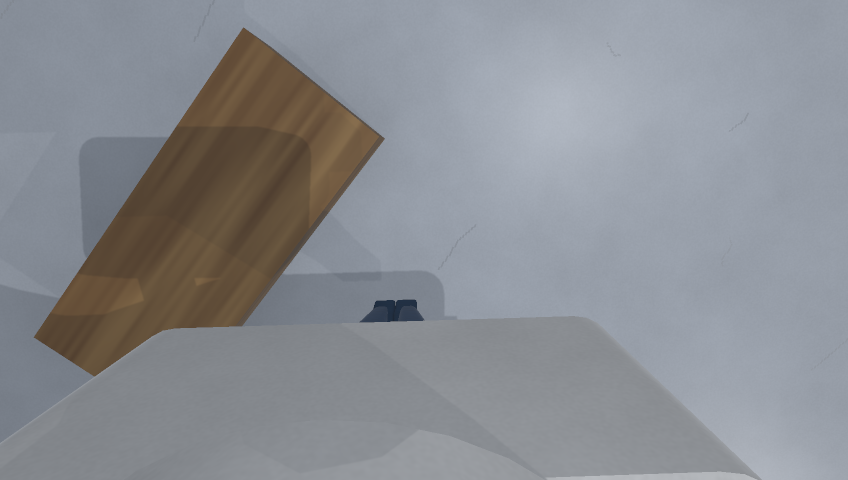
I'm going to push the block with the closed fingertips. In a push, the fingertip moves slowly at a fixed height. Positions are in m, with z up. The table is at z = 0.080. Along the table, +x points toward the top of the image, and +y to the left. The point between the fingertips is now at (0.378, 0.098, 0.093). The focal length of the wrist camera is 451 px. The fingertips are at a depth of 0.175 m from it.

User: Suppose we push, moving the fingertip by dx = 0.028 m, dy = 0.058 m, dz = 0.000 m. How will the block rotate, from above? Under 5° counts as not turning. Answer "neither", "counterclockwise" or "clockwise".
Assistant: neither

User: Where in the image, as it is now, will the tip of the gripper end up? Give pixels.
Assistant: (241, 241)
